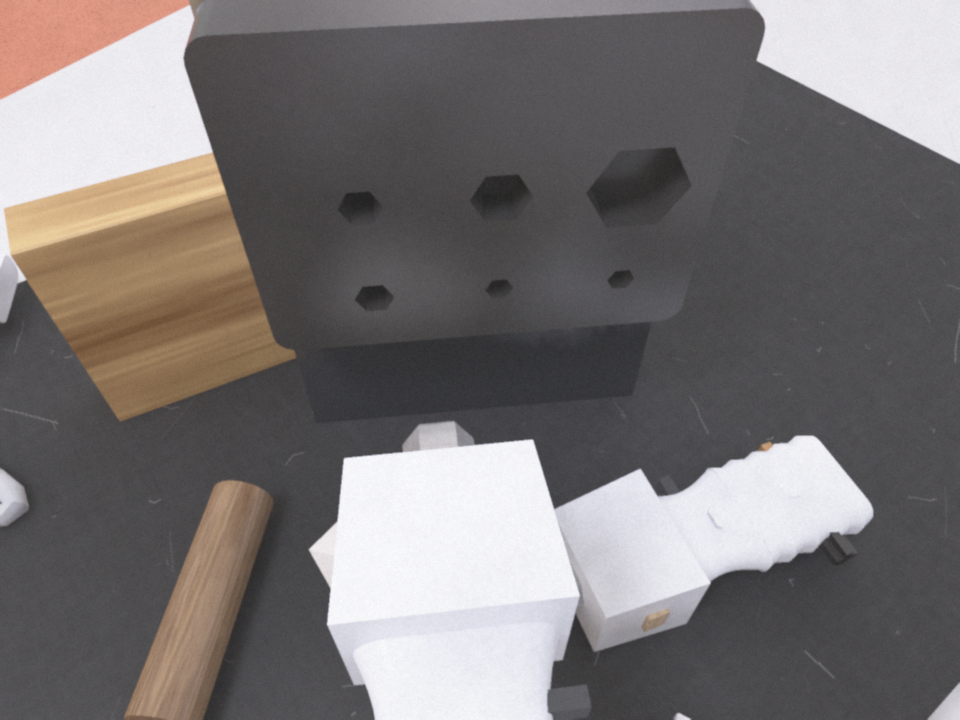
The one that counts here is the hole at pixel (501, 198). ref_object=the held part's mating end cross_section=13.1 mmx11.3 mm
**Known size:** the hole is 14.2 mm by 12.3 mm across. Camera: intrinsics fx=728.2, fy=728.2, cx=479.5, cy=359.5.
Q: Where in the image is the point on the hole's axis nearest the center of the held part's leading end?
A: (540, 390)

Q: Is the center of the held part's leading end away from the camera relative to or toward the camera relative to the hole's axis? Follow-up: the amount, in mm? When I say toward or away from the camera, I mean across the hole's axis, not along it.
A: 10.5 mm away

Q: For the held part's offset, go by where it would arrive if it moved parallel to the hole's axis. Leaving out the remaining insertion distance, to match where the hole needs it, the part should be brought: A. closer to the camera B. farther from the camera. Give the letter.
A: A

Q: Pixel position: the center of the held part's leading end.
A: (437, 439)

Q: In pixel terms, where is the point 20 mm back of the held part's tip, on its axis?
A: (447, 539)

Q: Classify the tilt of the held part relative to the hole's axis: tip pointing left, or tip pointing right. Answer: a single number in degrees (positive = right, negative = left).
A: -1

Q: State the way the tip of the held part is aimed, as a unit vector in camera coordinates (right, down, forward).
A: [-0.12, -0.76, 0.64]

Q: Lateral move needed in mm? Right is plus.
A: 19.4 mm

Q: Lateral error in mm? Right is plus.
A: -19.4 mm

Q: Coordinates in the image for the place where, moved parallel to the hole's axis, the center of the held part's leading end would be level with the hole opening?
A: (421, 246)

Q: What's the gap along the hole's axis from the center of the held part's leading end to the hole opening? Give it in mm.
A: 53.6 mm

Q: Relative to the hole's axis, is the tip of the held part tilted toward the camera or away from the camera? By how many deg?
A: 0°
